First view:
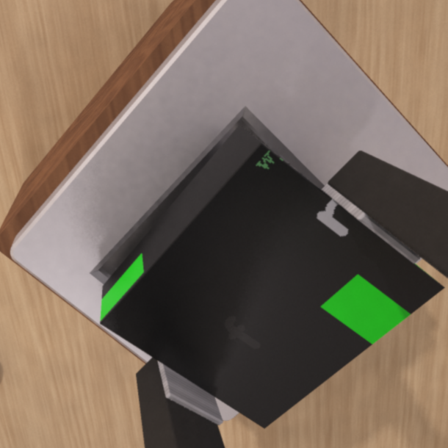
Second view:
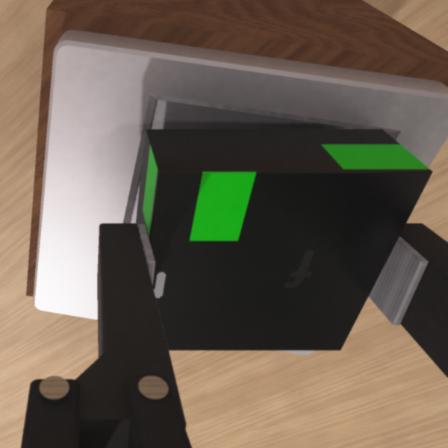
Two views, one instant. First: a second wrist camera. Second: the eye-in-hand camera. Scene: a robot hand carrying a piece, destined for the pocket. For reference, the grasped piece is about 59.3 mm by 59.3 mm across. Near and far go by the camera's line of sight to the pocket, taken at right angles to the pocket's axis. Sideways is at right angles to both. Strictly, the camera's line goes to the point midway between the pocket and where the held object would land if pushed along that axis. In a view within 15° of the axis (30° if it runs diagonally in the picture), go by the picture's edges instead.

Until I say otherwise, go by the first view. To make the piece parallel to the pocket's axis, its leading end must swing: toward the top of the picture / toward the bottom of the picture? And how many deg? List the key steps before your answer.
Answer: Leading end at (243, 268)
20 mm back along its center line: (261, 304)
If it were straight, that would be at (269, 297)
The difference has a component of 7.5 px toward the bottom of the picture
At about 3.6 px/mm, that's 7.5 / 3.6 = 2.1 mm
Its rear end leans asin(2.1 / 20) = 6° that way, so its leading end points toward the top of the picture
Answer: 6° down
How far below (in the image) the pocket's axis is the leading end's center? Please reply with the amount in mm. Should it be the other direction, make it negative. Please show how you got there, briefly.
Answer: Leading end at (243, 268), pocket at (238, 262)
Gap along the axis ≈ 5.4 mm
Pushed straight in, it lands at (238, 262)
Its miss has a component of 0.0 px toward the bottom of the picture
Scale that way ≈ 3.11 px/mm
Offset = 0.0 / 3.11 = 0.0 mm
Answer: 0.0
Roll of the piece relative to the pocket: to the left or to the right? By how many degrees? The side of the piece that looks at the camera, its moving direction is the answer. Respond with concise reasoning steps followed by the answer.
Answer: Across its leading end, its midline runs from (177, 334) to (322, 190)
Matched to the pocket, that would run from (170, 329) to (330, 196)
So it's rolled about 6° to the left
Answer: 6° left
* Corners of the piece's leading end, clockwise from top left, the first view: (239, 124), (399, 250), (247, 380), (102, 285)
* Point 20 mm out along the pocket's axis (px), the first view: (261, 288)
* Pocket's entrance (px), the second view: (235, 213)
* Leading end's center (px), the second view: (238, 223)
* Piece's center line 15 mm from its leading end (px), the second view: (254, 257)
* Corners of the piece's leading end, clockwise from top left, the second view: (145, 128), (381, 128), (310, 297), (127, 297)
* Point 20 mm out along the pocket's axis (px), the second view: (246, 255)
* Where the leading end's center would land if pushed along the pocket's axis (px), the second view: (235, 213)
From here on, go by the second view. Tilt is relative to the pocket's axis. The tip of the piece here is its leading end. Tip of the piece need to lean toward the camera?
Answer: No
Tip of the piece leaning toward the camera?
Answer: Yes
